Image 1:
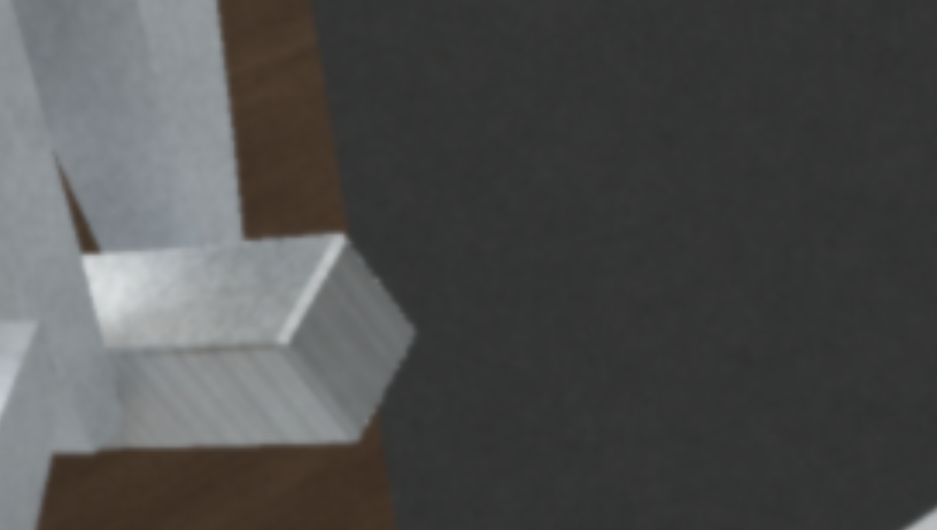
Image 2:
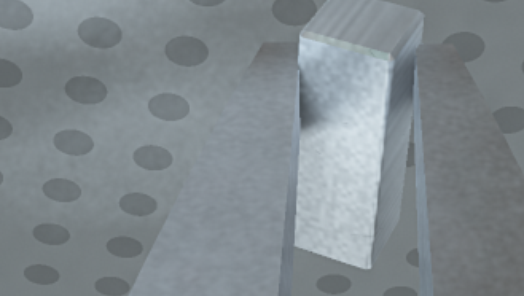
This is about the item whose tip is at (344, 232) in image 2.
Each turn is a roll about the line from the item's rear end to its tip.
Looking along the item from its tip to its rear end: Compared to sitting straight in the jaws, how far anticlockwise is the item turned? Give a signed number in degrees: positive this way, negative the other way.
+21
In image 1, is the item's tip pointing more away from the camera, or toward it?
toward
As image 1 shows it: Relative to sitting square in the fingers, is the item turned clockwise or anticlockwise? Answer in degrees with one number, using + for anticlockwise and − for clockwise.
+21
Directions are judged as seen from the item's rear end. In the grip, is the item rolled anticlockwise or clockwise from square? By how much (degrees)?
21 degrees clockwise
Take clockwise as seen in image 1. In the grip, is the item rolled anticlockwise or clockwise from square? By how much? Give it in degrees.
21 degrees anticlockwise
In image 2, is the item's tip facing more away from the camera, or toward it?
away
